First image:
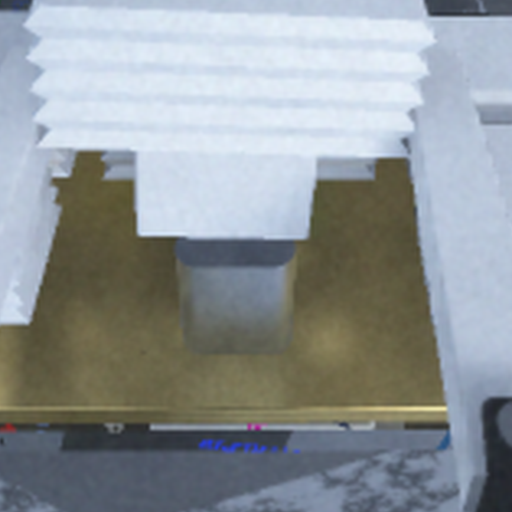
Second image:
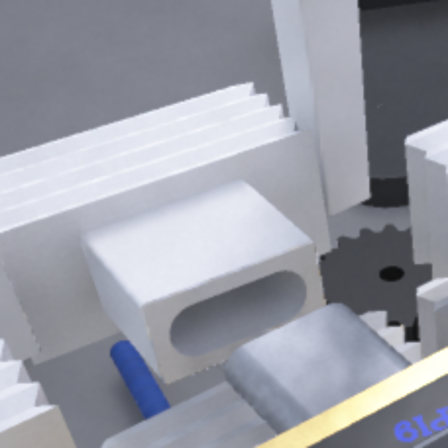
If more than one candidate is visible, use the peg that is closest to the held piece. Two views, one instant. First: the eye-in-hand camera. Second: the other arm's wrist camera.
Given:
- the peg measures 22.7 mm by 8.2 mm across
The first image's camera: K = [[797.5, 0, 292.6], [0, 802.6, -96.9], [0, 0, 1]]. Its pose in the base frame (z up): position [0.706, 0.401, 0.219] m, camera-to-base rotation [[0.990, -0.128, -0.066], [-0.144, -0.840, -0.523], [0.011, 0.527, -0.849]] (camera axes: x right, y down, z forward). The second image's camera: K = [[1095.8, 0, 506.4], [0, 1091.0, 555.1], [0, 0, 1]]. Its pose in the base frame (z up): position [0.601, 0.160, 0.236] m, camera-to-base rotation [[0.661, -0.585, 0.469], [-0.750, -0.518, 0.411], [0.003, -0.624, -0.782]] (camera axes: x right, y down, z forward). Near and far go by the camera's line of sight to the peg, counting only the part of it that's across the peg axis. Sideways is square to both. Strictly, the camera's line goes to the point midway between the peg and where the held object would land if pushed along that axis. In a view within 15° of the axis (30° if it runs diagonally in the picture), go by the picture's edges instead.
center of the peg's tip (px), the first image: (235, 247)
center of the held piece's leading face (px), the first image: (224, 203)
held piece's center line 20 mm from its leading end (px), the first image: (228, 119)
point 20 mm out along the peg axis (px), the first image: (233, 175)
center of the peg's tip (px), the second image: (290, 345)
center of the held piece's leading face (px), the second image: (240, 313)
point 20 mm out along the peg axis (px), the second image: (223, 282)
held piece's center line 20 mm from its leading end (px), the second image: (186, 257)
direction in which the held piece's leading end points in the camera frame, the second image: [0.59, 0.59, -0.55]
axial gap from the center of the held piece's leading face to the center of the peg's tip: 12.0 mm
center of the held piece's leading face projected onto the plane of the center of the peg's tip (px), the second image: (280, 352)
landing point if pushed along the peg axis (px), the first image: (225, 245)
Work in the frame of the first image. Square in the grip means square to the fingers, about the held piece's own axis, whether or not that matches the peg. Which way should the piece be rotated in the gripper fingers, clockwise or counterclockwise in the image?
Clockwise
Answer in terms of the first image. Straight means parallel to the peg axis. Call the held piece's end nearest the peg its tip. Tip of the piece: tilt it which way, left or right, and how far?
3.5° to the right
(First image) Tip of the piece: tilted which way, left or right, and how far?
3.5° to the left
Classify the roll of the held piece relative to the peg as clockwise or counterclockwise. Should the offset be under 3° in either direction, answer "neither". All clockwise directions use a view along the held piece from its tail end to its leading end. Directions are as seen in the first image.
neither
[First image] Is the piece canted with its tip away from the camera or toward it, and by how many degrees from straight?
Tip toward the camera, 3.3°
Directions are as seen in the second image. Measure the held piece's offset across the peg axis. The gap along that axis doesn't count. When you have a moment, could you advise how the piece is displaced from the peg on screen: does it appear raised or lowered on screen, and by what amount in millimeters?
Lowered, 1.8 mm
